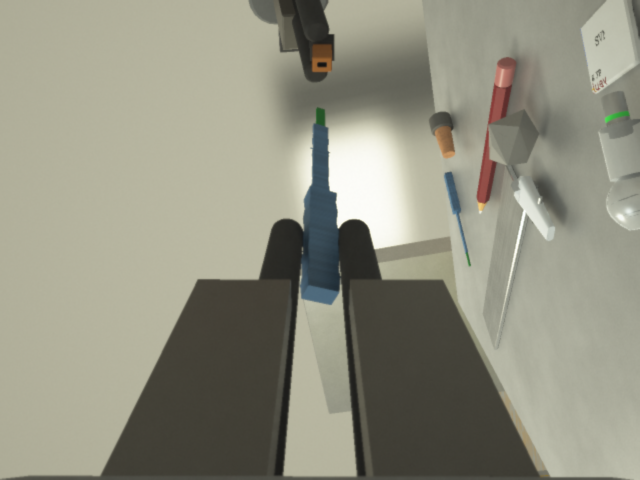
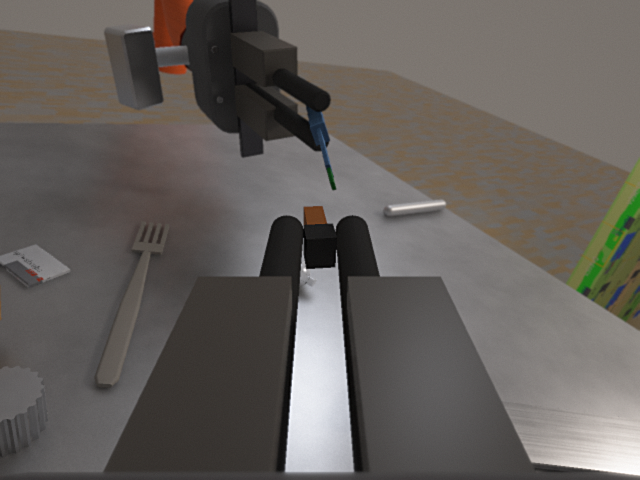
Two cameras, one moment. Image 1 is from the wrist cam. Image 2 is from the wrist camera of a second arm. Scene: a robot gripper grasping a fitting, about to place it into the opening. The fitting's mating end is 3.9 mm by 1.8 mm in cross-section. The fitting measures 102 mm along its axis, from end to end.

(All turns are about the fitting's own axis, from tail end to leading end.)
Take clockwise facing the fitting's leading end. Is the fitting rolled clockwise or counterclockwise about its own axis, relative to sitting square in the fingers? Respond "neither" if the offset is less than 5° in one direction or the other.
counterclockwise

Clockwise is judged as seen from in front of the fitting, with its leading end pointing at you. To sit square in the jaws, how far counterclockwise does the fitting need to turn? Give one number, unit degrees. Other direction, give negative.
-20
